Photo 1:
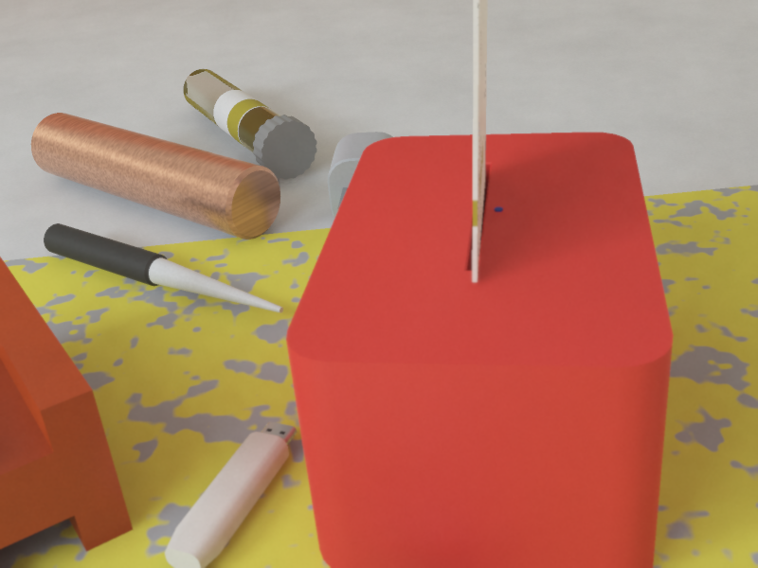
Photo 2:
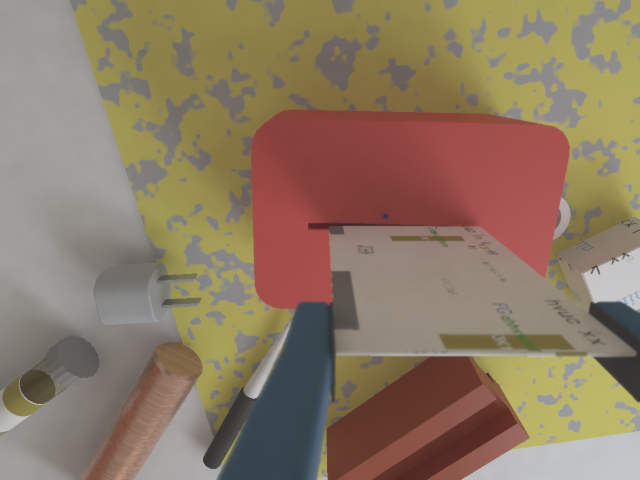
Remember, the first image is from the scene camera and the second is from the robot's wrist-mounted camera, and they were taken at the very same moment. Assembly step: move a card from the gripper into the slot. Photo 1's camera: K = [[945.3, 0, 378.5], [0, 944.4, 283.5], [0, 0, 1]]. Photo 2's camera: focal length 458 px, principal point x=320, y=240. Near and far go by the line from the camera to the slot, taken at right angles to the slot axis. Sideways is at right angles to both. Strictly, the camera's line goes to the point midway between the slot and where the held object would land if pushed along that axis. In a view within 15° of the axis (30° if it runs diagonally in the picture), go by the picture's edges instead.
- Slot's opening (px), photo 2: x=384, y=227
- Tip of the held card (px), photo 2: x=404, y=227
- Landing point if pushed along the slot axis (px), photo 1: x=479, y=224
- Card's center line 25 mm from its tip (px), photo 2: x=418, y=248
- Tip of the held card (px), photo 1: x=479, y=222
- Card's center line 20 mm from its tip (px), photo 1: x=480, y=138
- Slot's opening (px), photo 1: x=479, y=210
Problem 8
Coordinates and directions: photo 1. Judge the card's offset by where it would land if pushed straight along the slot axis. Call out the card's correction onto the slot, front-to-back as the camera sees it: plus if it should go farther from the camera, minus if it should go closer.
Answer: +6.9 mm
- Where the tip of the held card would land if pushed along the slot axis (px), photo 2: x=404, y=227
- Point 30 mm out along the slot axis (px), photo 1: x=475, y=84
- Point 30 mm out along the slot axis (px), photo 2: x=398, y=258
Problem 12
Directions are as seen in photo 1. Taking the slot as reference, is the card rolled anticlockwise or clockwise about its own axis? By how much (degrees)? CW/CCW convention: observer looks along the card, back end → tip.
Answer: Anticlockwise, 1°
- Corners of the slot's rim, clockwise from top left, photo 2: x=308, y=223, x=461, y=226, x=460, y=232, x=308, y=229
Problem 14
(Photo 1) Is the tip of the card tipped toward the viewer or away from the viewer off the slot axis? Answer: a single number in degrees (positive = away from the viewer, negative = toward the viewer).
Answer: 0
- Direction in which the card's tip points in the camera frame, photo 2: [0.01, -0.29, 0.96]
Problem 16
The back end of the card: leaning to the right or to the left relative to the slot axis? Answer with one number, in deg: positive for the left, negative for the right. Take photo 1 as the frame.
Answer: -2
